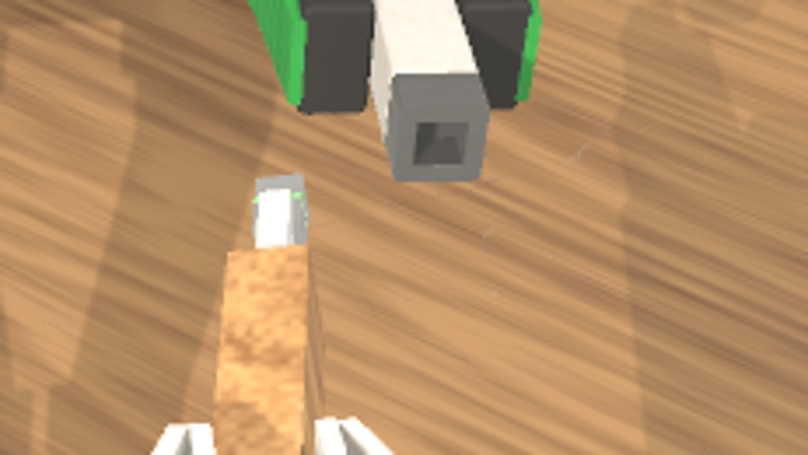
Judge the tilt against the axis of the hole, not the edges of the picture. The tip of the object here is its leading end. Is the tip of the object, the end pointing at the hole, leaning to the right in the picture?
Yes
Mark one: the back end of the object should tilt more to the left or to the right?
right
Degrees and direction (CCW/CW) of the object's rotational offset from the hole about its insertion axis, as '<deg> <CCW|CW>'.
11 CCW
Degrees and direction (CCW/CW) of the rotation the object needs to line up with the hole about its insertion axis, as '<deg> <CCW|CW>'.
11 CW
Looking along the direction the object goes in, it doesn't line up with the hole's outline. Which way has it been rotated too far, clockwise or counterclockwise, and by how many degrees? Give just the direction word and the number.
counterclockwise 11
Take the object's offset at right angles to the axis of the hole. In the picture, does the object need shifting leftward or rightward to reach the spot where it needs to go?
It needs shifting rightward.
